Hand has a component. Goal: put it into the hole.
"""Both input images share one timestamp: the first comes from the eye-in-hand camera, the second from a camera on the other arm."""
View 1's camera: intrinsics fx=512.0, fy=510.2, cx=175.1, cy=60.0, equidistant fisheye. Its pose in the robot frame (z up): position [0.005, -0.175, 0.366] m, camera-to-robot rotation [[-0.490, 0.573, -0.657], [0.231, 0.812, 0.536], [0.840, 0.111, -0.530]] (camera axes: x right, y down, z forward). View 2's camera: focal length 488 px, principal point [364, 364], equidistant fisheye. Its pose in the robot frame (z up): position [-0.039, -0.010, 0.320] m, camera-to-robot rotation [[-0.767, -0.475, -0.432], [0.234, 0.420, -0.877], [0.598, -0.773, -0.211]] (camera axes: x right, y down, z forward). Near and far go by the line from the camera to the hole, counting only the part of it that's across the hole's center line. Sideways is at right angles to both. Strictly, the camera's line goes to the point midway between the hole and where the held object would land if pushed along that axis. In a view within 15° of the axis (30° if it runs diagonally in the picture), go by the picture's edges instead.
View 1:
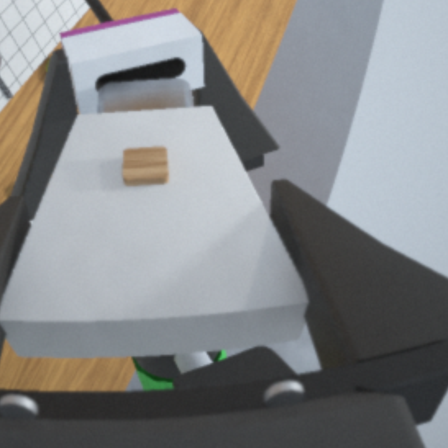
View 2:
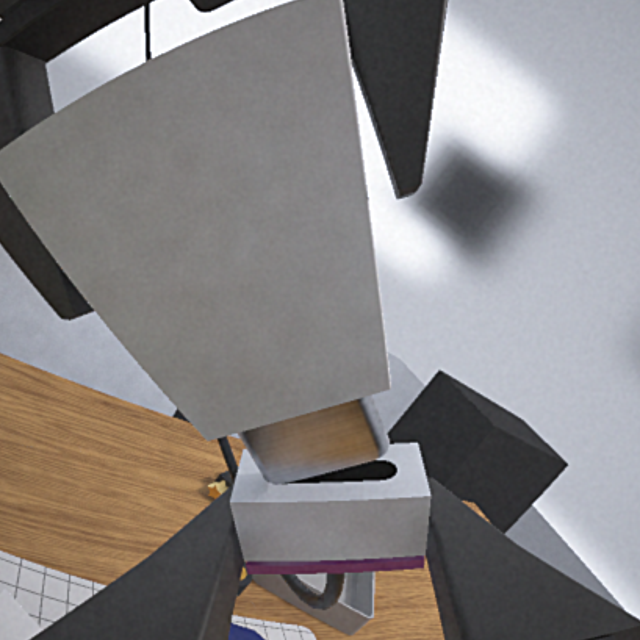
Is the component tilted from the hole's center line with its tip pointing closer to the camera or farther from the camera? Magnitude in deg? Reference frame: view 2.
4° farther
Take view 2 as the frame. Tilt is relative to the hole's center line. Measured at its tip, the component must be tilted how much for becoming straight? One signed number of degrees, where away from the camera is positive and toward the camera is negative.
-4°
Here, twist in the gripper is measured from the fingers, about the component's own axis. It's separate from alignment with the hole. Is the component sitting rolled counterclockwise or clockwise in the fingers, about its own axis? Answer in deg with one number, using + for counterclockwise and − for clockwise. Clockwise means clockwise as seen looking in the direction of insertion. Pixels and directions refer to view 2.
0
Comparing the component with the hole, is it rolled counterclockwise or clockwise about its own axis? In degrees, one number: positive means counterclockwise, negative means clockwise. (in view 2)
-1
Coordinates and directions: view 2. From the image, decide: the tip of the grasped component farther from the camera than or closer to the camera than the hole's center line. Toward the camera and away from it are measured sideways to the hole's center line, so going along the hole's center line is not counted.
Closer
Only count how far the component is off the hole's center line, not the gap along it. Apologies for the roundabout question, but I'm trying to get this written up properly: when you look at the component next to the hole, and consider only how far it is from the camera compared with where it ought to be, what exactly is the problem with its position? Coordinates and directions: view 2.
It's too close to the camera
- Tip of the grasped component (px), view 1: [144, 88]
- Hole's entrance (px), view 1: [141, 76]
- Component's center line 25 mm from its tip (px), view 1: [146, 146]
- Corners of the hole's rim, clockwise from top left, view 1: [93, 76], [184, 55], [185, 75], [97, 97]
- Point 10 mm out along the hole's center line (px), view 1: [151, 92]
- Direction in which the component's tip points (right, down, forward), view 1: [-0.07, -0.56, 0.83]
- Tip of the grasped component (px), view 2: [326, 463]
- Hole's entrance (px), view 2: [329, 471]
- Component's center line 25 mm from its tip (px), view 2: [279, 363]
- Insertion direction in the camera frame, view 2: [0.01, 0.90, 0.44]
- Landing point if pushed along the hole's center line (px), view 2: [327, 477]
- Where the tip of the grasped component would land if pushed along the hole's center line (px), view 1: [140, 82]
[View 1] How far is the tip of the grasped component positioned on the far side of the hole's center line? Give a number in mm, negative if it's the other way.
1.7
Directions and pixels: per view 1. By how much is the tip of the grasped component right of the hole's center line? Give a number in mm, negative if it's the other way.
-1.1
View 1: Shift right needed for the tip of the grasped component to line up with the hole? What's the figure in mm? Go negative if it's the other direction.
1.1
